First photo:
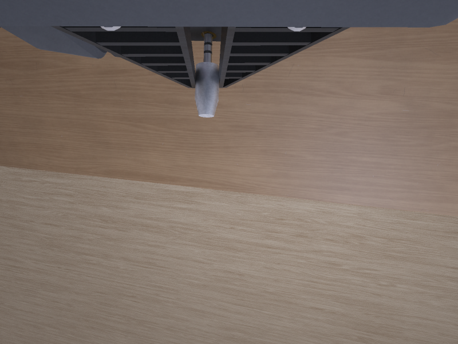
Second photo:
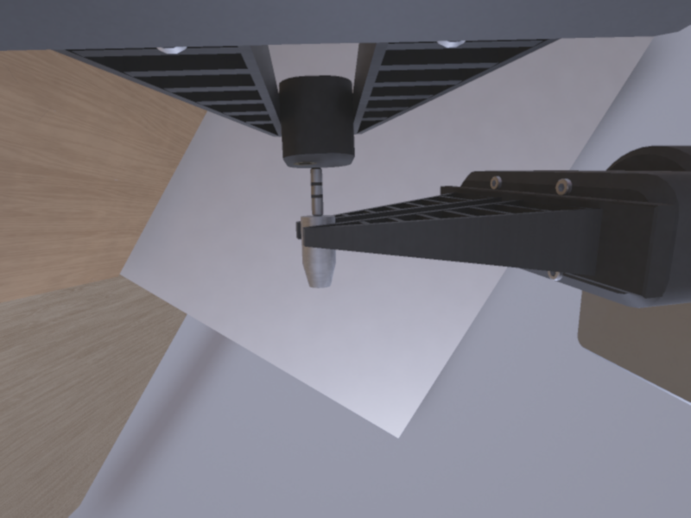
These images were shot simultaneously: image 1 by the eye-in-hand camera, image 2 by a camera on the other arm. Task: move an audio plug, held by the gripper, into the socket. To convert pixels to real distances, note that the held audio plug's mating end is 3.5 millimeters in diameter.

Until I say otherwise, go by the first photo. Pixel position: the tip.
[208, 34]
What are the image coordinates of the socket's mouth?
[208, 35]
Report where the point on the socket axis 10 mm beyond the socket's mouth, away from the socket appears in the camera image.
[206, 57]
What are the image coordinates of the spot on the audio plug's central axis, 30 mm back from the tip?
[206, 104]
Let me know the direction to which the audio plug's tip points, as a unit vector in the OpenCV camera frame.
[0.02, -1.00, 0.02]
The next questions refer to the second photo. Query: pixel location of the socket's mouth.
[305, 163]
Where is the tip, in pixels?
[316, 167]
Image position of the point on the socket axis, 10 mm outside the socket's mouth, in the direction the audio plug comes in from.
[306, 198]
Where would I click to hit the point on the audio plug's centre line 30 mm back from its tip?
[319, 269]
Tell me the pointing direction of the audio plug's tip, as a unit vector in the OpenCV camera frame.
[-0.02, -0.99, -0.16]
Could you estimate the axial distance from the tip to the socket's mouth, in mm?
1 mm
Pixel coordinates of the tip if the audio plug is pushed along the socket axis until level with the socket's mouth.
[315, 163]
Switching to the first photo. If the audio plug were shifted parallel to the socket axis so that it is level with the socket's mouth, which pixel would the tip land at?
[208, 31]
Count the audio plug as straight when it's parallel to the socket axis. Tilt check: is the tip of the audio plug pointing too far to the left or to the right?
left
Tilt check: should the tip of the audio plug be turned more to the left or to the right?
right
